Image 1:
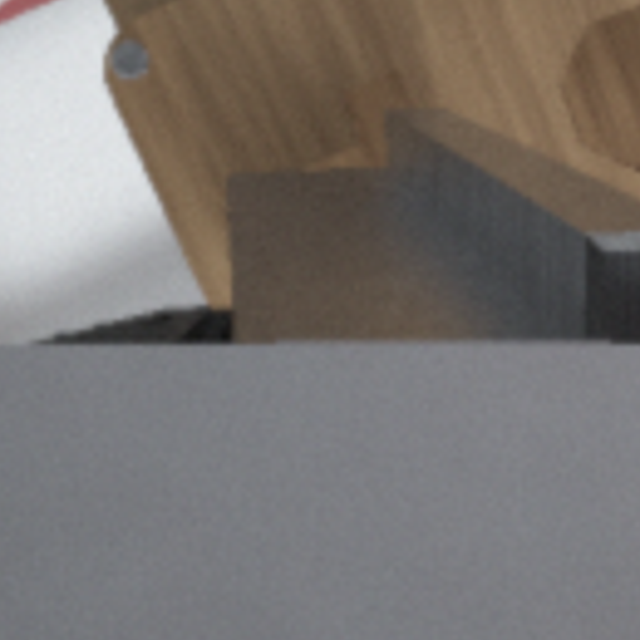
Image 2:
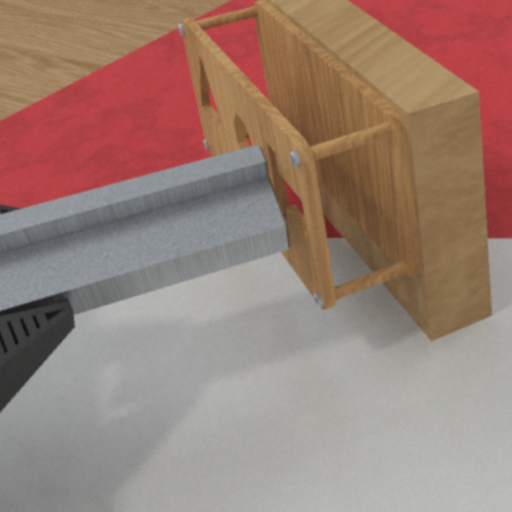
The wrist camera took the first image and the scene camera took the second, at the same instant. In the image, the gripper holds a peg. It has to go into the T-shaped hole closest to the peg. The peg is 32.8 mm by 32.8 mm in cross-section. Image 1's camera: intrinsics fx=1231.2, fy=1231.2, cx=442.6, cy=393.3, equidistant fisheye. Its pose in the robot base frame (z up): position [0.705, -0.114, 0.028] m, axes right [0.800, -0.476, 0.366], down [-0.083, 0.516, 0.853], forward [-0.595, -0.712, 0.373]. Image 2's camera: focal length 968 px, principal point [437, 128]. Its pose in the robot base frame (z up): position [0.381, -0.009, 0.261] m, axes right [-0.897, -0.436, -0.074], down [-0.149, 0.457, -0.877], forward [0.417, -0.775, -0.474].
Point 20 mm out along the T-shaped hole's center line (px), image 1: [337, 241]
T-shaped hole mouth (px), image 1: [338, 208]
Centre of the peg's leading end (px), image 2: [277, 203]
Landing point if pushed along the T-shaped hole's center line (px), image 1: [336, 210]
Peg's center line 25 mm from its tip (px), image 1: [353, 248]
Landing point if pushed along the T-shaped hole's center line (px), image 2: [288, 199]
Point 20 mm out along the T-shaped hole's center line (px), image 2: [238, 215]
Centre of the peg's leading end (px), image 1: [336, 217]
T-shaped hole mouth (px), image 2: [288, 198]

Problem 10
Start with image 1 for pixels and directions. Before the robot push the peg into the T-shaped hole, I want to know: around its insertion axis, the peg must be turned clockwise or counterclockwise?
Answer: Counterclockwise

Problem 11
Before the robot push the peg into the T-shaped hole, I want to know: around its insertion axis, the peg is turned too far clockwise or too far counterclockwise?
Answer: Too far clockwise

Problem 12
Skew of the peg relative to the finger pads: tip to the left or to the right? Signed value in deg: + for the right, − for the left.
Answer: -10

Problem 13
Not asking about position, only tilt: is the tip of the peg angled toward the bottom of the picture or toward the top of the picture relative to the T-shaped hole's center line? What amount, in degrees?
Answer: Down, 4 deg
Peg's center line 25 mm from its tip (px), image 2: [211, 222]
